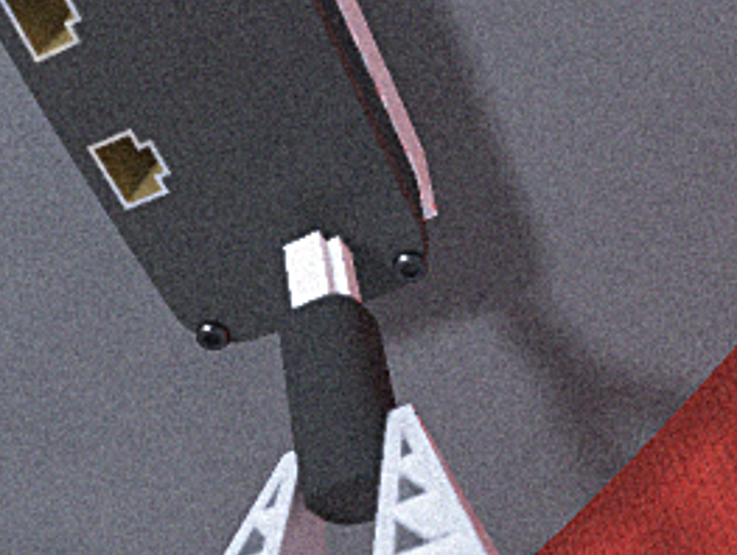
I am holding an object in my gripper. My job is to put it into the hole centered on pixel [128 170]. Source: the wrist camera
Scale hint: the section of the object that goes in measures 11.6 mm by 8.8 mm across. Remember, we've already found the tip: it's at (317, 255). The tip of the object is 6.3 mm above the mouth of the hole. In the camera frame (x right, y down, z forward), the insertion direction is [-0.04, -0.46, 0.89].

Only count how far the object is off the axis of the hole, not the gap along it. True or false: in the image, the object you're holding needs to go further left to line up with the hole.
True

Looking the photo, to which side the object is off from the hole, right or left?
Right

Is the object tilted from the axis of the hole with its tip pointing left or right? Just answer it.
Left

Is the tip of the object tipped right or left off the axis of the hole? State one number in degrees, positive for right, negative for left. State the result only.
-9

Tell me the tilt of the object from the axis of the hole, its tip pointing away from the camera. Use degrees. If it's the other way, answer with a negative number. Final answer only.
-13

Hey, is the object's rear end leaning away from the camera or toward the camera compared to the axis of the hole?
Away

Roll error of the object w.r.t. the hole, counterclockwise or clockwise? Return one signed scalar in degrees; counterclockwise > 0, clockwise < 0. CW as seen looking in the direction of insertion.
6

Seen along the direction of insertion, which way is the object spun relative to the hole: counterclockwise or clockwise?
It's spun counterclockwise.

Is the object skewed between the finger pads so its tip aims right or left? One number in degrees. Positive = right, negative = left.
1

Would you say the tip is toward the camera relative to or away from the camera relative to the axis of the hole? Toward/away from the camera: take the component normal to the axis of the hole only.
Away

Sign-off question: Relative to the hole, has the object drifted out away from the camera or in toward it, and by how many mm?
Out away from the camera, 8 mm

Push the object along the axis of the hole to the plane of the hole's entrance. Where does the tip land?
(316, 236)

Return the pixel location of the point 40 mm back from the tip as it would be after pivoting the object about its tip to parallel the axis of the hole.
(318, 417)

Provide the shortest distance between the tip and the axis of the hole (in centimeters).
3.6 cm
